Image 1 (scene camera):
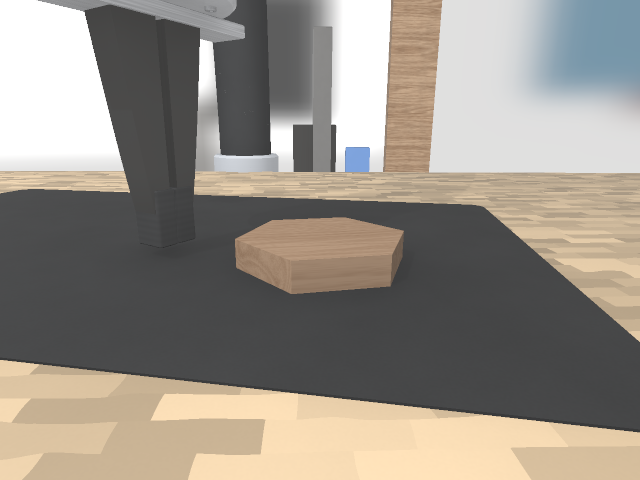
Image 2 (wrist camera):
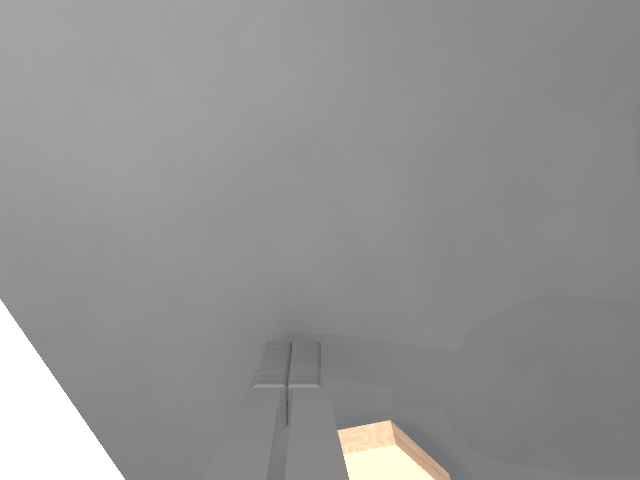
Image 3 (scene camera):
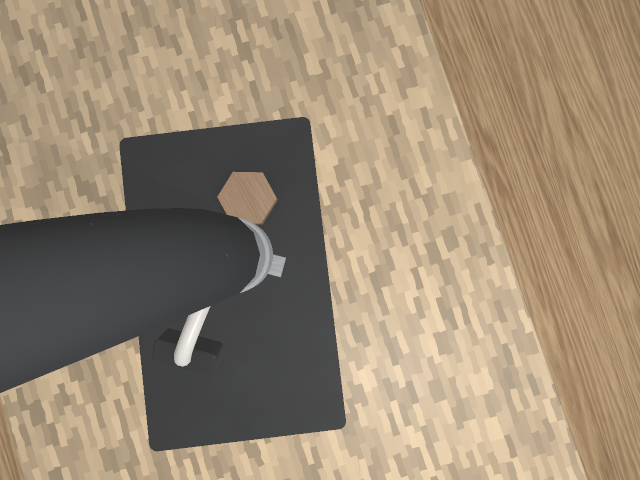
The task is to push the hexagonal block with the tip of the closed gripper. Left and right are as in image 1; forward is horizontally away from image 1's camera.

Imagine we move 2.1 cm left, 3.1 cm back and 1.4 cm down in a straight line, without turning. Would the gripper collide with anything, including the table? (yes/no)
yes
